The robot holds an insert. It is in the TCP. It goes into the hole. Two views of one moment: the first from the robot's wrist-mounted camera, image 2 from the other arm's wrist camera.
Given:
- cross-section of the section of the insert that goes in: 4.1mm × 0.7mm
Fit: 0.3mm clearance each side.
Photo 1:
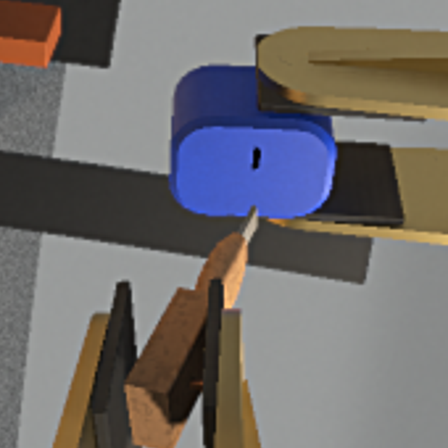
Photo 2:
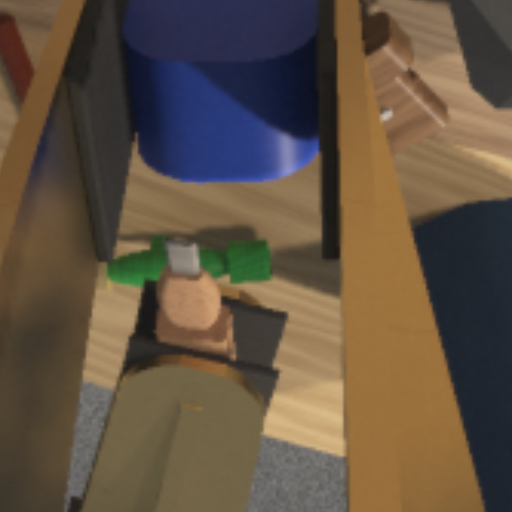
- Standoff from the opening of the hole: 20 mm
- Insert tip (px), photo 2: (179, 243)
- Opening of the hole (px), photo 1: (256, 158)
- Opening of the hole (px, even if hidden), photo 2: (206, 117)
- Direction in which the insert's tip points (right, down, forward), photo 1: [0.28, -0.69, 0.67]
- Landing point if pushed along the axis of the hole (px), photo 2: (163, 111)
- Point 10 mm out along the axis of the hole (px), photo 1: (258, 198)

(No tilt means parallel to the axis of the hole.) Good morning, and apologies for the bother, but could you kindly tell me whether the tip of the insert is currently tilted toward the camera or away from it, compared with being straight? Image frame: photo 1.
Away
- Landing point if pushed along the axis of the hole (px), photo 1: (251, 132)
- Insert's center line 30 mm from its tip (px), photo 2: (196, 341)
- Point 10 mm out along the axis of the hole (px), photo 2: (212, 186)

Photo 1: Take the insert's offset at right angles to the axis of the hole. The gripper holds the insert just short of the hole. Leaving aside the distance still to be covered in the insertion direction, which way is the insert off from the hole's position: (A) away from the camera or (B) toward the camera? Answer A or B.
B
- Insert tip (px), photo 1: (255, 216)
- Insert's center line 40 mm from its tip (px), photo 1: (148, 418)

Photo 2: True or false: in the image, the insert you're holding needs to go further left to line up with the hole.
False

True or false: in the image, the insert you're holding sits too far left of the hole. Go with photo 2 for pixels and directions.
True

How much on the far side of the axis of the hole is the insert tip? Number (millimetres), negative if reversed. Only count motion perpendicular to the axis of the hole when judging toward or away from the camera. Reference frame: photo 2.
2

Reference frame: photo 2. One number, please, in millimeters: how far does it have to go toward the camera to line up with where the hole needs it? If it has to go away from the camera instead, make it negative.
+2 mm
